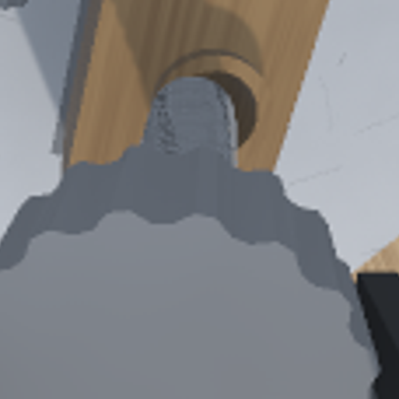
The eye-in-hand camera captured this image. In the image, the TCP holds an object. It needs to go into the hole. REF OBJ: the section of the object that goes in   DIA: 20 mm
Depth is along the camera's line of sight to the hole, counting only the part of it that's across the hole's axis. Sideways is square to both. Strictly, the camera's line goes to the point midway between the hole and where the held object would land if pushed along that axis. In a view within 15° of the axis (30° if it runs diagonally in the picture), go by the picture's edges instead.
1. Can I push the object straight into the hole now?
No. Tilt the object's rear end 7.8° right and 4.1° away from the camera, pivoting on its tip. Move the object 4 mm right and 3 mm away from the camera. Then push it straight in.
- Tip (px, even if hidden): (192, 116)
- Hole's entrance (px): (212, 115)
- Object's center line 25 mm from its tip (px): (187, 152)
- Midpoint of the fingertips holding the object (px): (159, 320)
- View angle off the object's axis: 17.0°
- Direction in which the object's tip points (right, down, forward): [0.09, -0.43, 0.90]
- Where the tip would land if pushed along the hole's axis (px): (190, 112)
